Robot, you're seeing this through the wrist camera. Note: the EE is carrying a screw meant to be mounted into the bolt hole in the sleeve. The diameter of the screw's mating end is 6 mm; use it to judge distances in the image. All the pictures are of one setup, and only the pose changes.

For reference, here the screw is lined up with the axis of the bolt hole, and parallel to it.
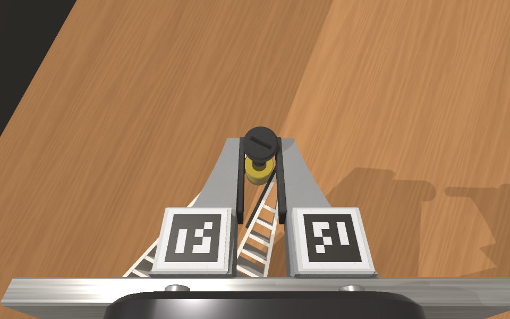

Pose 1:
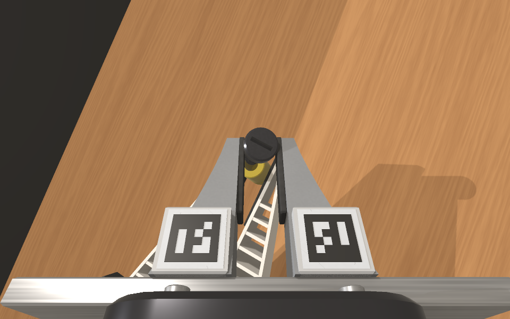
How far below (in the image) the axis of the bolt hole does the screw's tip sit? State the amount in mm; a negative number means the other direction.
0
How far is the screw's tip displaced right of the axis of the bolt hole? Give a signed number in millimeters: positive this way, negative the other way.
3
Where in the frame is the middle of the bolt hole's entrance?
x=250, y=163
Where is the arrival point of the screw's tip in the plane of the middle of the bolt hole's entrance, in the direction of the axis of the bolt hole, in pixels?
x=257, y=164

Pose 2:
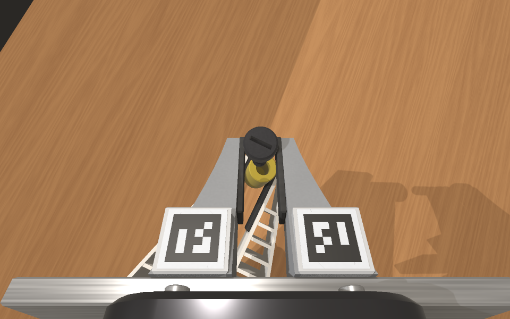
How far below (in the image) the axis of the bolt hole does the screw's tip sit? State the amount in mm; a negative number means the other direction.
-1
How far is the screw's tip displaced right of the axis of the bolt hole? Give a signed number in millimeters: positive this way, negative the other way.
-3
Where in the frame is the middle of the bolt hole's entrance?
x=263, y=167
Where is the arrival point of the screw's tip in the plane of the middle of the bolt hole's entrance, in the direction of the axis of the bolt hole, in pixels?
x=256, y=164

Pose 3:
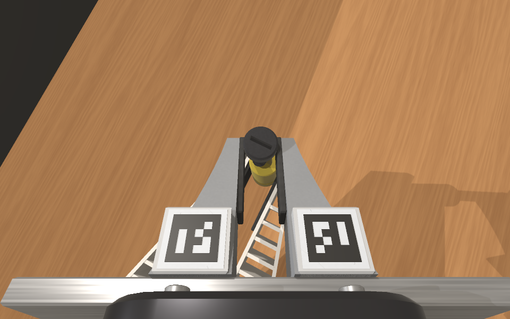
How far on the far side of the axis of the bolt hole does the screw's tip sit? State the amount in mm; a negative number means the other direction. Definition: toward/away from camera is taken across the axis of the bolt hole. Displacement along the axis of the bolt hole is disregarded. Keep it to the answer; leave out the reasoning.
0
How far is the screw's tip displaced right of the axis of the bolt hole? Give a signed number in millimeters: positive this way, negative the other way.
-2
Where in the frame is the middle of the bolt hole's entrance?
x=264, y=161
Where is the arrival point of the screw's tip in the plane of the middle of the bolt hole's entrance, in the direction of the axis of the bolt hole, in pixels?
x=259, y=160

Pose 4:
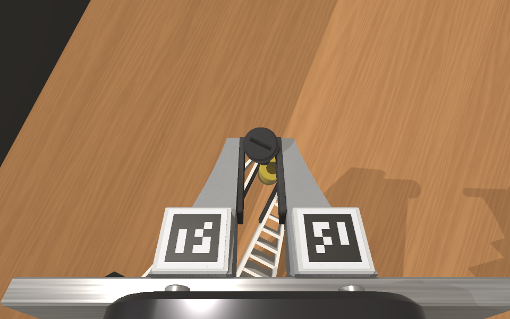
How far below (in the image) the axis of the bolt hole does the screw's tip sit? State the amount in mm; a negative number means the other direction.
1
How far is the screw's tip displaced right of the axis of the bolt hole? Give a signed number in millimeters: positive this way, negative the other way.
-6
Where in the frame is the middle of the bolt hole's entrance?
x=272, y=167
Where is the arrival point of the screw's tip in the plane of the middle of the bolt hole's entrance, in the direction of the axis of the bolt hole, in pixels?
x=259, y=168

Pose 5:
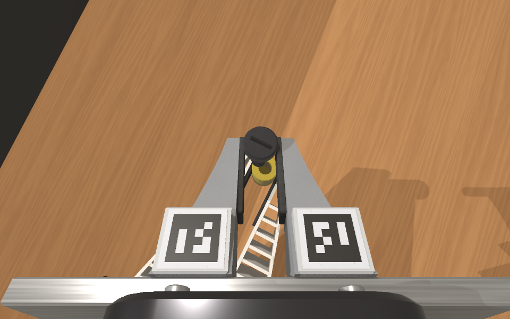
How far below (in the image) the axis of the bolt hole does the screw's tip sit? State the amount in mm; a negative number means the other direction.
0
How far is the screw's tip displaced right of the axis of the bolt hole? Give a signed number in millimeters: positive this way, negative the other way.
-4
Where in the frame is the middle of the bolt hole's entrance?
x=265, y=167
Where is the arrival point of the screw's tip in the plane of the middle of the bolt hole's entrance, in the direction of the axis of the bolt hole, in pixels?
x=257, y=168

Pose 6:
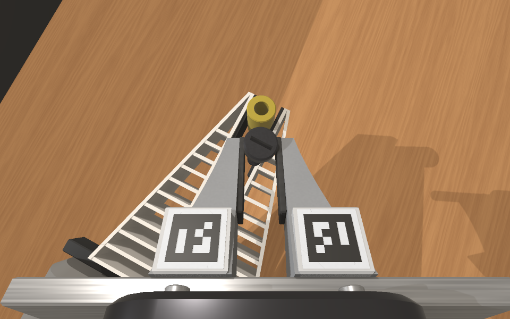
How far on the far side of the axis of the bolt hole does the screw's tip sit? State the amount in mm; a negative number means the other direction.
-23
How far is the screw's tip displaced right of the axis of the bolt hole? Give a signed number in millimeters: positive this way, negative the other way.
-2
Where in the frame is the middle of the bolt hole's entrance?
x=261, y=108
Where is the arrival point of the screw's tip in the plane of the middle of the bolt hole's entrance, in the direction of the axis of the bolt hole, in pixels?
x=254, y=159

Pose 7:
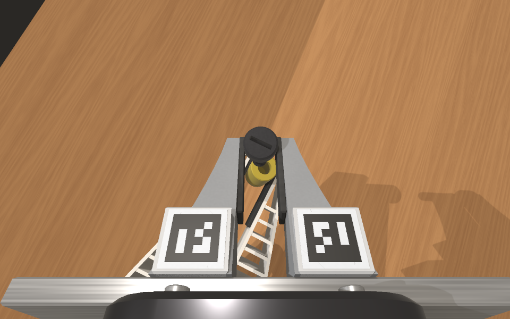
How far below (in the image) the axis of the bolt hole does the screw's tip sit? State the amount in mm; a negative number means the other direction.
0
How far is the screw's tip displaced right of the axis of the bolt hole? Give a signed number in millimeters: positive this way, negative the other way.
-5
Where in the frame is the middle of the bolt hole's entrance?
x=264, y=167
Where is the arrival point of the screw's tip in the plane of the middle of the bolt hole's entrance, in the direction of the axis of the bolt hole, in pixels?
x=253, y=167
